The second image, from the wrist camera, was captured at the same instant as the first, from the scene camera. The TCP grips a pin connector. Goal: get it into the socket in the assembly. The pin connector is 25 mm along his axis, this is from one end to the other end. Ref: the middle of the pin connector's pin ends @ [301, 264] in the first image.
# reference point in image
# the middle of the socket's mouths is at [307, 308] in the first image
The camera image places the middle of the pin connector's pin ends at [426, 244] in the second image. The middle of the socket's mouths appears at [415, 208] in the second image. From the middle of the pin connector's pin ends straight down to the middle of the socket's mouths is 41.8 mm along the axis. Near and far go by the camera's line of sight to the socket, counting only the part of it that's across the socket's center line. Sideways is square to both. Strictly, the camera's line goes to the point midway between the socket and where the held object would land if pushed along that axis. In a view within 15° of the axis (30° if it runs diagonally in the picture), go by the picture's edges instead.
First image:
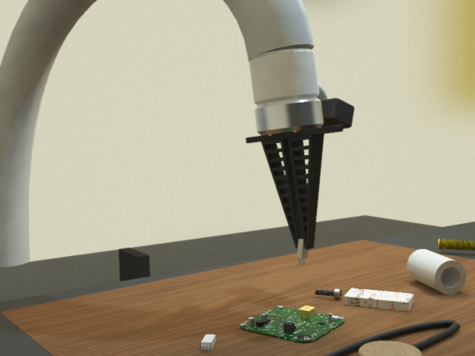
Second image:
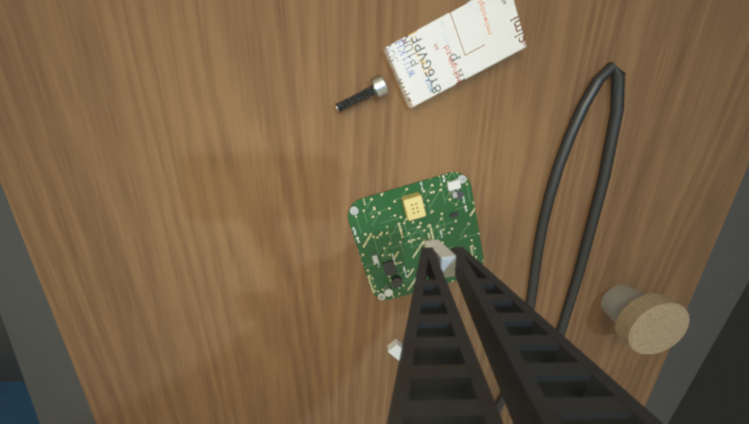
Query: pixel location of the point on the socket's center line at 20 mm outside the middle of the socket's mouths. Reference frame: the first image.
[306, 287]
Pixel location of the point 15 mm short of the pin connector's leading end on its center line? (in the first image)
[303, 249]
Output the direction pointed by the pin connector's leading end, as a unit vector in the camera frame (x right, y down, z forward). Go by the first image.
[-0.09, 0.99, 0.11]
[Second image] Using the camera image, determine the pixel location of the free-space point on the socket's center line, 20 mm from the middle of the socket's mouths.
[423, 221]
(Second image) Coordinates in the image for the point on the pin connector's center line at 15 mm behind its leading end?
[438, 257]
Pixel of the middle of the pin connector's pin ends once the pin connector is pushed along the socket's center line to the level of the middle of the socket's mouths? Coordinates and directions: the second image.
[408, 213]
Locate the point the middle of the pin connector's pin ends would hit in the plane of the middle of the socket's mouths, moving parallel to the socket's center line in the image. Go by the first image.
[302, 307]
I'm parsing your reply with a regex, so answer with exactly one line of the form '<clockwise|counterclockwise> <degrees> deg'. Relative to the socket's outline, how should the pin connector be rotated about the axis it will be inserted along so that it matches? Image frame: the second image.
counterclockwise 14 deg
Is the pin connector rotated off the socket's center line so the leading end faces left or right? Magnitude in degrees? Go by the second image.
7 degrees left
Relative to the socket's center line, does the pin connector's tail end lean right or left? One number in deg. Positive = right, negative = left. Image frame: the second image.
7
